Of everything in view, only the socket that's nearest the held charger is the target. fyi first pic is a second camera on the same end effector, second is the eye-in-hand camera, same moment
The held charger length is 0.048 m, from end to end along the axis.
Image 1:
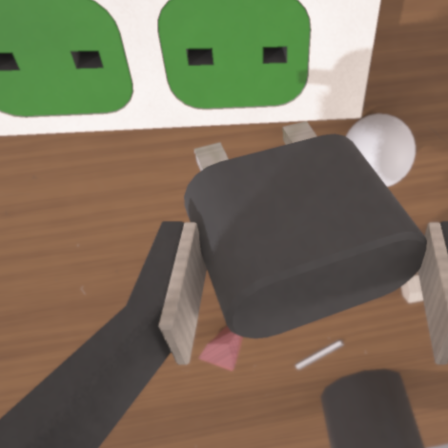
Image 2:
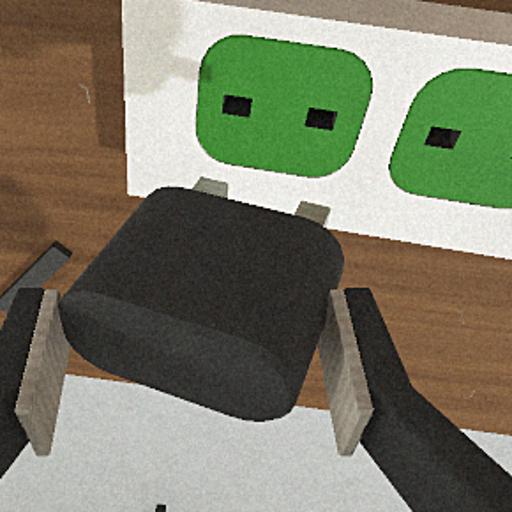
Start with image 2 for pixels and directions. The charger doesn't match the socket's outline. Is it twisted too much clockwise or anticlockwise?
anticlockwise
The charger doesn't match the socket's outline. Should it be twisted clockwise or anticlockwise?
clockwise
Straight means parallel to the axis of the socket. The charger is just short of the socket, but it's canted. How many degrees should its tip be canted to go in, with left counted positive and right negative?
+12°
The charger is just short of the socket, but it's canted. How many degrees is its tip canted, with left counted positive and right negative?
-12°
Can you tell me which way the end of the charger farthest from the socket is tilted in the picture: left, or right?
Left
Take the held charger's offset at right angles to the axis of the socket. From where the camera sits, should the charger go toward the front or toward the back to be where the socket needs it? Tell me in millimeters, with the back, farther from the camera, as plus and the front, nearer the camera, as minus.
+1.1 mm
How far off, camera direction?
1.1 mm too close to the camera.
